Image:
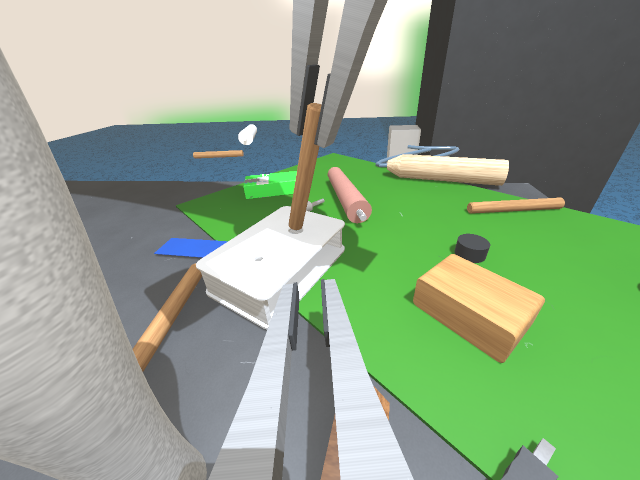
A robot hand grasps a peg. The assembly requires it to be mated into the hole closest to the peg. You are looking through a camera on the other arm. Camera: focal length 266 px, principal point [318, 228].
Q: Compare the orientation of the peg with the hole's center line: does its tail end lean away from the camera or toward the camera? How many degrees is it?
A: toward, 13 degrees
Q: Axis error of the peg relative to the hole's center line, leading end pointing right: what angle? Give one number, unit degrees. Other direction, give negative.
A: -12
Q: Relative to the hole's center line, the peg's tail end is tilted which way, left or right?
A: right
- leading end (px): [295, 226]
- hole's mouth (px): [296, 229]
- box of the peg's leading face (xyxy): [289, 222, 301, 230]
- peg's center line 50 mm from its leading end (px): [307, 162]
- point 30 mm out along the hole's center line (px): [291, 190]
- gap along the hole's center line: 2.9 mm
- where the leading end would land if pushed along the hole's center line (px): [295, 229]
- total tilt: 18 degrees
